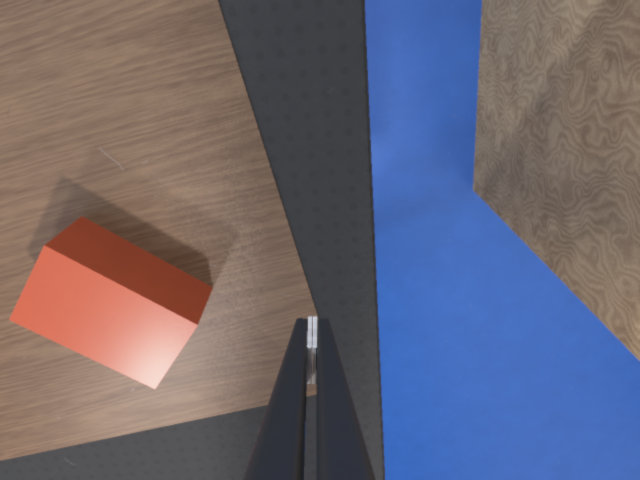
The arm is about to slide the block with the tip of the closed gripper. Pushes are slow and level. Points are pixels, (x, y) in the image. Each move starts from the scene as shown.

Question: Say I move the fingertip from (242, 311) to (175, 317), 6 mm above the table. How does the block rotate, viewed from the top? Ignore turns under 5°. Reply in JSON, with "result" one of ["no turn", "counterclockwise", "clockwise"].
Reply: {"result": "clockwise"}

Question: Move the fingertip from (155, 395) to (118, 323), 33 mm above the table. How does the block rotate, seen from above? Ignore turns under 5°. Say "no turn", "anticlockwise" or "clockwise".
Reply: anticlockwise

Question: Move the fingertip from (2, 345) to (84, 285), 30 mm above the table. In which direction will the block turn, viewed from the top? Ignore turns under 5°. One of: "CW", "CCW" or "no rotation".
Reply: CW

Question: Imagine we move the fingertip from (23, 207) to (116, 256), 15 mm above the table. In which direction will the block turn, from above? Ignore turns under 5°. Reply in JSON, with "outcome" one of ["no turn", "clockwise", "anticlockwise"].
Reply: {"outcome": "clockwise"}

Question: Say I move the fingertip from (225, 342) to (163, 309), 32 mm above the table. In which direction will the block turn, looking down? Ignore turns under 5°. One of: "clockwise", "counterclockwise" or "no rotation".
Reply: counterclockwise

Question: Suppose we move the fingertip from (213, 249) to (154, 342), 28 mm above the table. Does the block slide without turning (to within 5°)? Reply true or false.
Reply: false

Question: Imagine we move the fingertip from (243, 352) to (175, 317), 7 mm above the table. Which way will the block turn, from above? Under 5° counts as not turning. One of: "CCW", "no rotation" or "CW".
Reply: no rotation
